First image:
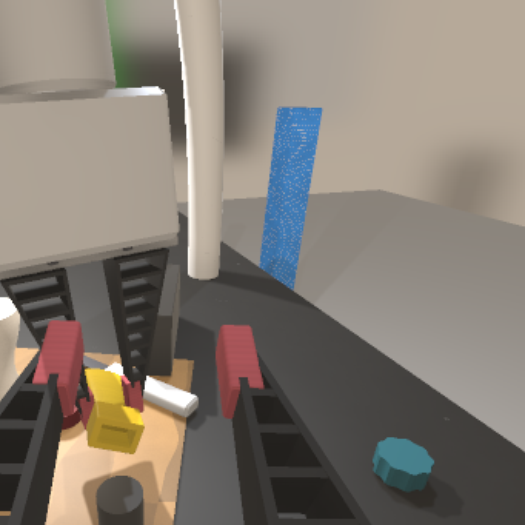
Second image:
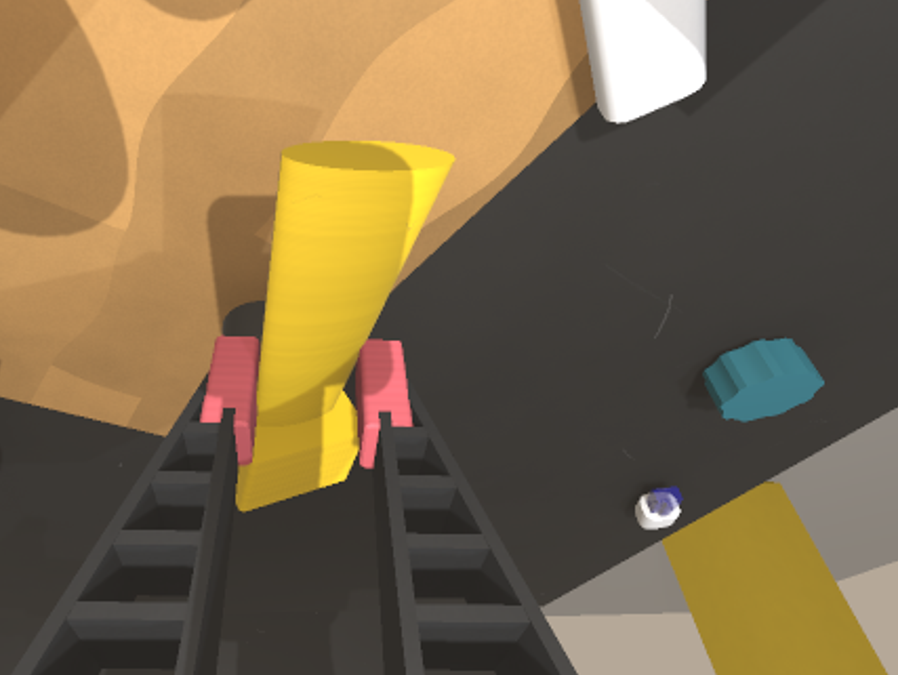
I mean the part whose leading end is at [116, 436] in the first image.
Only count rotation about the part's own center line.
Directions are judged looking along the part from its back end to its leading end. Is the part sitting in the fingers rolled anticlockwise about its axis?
Yes
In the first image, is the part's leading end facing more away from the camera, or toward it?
Toward
